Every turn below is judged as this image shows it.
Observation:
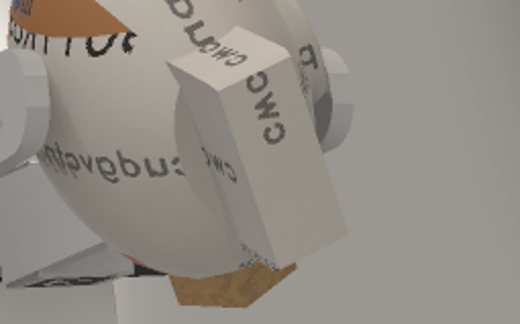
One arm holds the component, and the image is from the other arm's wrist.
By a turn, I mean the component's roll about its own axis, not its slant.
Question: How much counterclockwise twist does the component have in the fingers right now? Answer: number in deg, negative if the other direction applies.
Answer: 25

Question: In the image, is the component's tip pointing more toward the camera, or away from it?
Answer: toward
